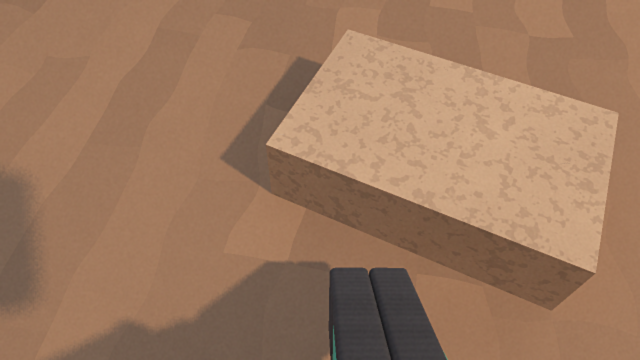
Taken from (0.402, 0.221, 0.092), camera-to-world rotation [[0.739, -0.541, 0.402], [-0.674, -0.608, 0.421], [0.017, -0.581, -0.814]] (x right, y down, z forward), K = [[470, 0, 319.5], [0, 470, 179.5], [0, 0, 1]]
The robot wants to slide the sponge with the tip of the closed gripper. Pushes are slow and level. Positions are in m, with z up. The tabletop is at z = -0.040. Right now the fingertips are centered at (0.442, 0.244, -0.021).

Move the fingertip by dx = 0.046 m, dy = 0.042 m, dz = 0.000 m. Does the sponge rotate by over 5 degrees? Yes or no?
Yes

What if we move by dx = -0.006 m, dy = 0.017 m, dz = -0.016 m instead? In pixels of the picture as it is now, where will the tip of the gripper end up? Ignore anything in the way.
(303, 293)

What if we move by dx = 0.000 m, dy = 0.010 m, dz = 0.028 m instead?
(346, 218)

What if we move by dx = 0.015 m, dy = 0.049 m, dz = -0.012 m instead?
(289, 177)

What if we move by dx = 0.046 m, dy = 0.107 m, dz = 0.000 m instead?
(252, 24)

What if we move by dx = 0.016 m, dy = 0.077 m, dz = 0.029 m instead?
(221, 31)

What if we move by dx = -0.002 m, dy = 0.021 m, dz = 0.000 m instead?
(307, 249)
